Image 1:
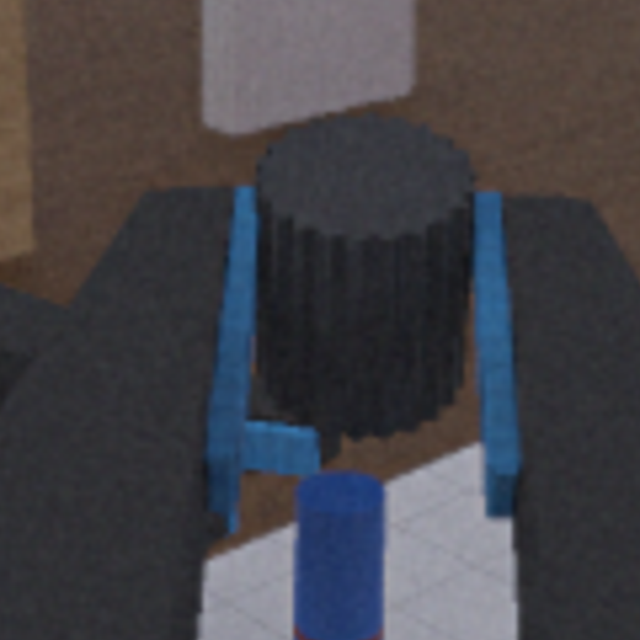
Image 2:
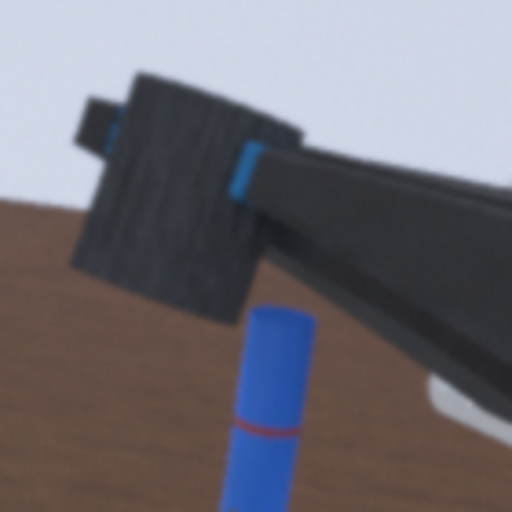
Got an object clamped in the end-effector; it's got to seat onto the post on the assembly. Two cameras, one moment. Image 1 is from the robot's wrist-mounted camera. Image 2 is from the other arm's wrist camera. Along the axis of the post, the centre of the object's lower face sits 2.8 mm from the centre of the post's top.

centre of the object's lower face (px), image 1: [361, 370]
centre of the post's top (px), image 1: [340, 492]
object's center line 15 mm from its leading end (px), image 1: [364, 230]
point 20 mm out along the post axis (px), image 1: [343, 249]
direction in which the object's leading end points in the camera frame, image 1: [-0.02, 0.82, 0.57]
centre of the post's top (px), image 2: [283, 315]
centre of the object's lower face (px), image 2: [152, 296]
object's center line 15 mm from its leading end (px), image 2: [202, 154]
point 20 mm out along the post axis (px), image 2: [308, 129]
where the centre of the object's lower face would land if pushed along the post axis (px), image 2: [149, 322]
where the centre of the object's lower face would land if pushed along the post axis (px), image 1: [360, 399]
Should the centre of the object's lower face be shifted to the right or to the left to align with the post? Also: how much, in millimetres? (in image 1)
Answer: 1.5 mm left
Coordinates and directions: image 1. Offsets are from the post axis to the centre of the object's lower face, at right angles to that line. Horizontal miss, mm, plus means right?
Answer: 1.5 mm
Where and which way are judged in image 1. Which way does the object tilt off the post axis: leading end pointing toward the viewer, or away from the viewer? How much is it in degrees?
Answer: 17.1° away
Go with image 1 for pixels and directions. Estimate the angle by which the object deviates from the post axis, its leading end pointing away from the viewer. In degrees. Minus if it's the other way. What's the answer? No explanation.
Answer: +17.1
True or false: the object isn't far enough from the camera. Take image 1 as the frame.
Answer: False
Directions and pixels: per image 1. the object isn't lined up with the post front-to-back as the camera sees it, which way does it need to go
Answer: forward, toward the camera
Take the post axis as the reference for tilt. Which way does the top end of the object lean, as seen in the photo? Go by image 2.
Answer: Right
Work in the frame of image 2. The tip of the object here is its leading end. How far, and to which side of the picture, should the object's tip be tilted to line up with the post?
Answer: 12.3° to the right
